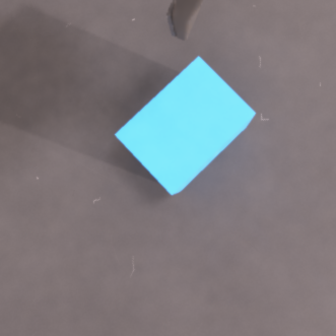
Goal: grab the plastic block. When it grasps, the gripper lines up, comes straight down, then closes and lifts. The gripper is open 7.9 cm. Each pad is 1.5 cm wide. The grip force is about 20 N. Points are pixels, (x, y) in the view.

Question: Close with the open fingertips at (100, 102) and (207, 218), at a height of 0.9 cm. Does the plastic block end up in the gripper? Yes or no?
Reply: Yes
